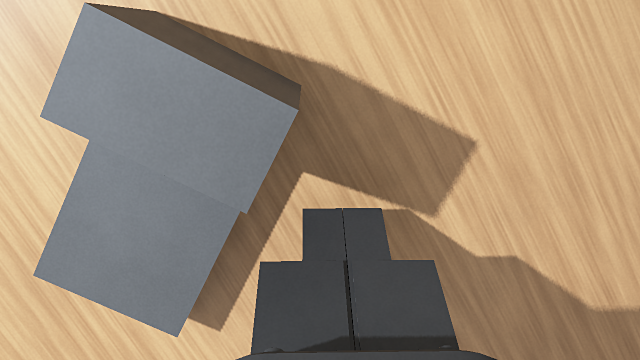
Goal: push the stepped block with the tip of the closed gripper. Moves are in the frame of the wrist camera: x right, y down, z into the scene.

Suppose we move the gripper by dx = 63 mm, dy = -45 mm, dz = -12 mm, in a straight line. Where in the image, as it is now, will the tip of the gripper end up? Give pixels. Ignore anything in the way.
(561, 75)

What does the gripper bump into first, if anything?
Nothing
